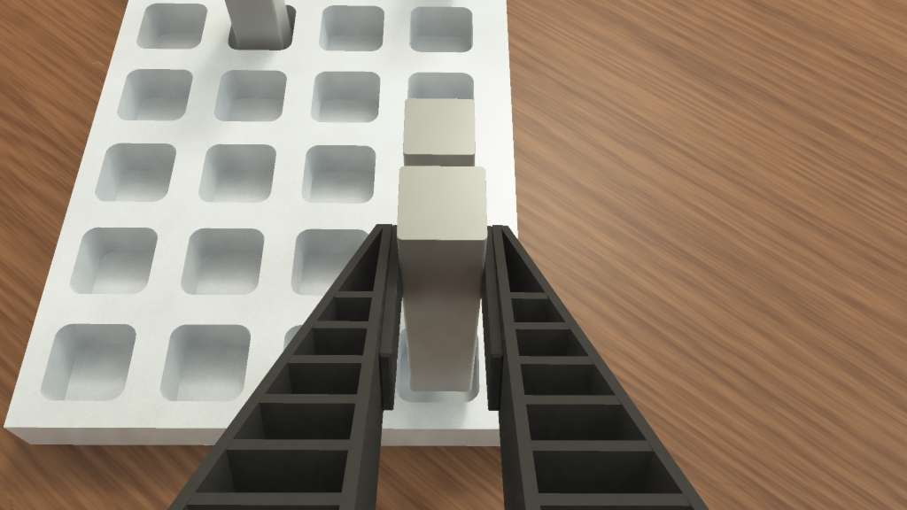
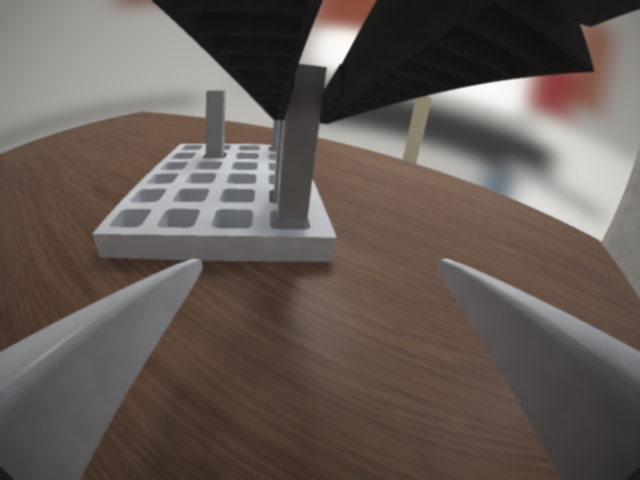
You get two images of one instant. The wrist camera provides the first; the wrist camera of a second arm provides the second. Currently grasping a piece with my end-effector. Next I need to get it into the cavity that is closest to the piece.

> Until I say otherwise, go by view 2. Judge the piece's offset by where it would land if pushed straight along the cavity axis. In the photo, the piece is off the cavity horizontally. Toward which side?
The right side

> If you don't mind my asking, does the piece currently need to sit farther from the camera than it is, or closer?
farther
